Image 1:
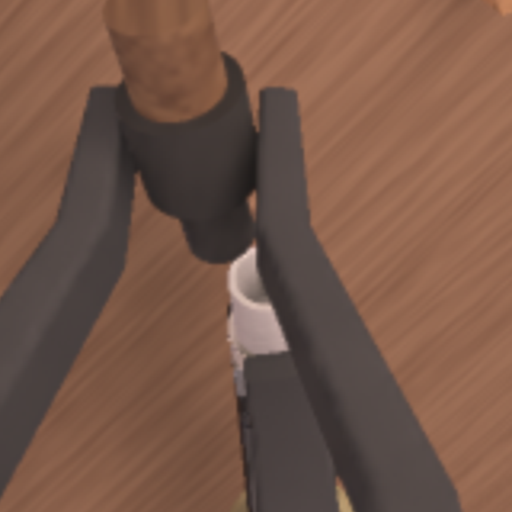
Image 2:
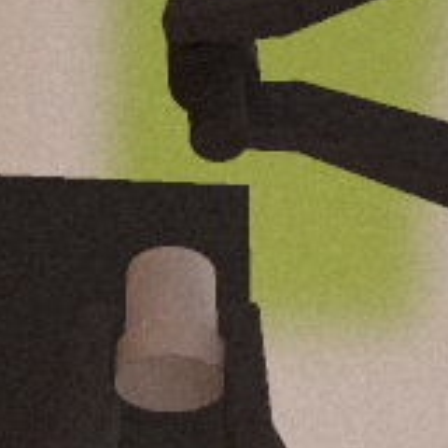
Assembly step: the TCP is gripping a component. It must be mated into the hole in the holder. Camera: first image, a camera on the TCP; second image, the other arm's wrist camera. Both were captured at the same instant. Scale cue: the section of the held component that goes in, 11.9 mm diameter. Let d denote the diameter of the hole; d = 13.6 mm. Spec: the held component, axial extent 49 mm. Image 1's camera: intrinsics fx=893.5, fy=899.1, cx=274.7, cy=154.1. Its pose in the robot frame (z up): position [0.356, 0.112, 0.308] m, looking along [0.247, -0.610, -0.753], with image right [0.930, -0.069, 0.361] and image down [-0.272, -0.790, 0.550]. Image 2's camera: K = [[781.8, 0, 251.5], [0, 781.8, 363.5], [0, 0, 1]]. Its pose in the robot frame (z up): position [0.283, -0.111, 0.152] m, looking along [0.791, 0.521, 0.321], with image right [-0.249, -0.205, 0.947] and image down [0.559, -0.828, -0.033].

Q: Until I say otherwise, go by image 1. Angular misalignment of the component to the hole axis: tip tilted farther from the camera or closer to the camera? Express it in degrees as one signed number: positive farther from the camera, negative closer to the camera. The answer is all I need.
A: -1.4
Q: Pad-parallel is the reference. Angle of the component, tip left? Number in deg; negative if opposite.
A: -8.1
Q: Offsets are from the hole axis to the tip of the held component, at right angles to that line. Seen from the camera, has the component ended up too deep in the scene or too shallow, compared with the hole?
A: Too shallow
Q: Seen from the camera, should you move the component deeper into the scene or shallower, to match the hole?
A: Deeper
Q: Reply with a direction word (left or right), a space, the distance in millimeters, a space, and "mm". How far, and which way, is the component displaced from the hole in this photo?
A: left 7.7 mm
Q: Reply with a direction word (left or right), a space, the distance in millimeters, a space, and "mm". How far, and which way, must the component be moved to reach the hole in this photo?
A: right 7.7 mm
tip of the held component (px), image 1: (222, 238)
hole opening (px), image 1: (268, 276)
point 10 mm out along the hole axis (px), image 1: (265, 245)
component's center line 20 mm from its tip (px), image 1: (198, 156)
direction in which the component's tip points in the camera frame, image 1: [0.14, 0.70, 0.70]
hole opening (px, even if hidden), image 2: (171, 275)
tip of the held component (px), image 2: (219, 142)
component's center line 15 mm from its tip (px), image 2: (215, 87)
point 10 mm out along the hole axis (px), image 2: (171, 235)
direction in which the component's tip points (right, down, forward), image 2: [0.08, 0.89, -0.45]
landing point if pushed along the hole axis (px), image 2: (224, 245)
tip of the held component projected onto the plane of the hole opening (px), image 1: (234, 324)
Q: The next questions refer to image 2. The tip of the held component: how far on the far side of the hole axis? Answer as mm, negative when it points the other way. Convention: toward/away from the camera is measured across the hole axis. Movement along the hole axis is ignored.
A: -8.3
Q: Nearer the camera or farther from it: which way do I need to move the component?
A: Farther from it.
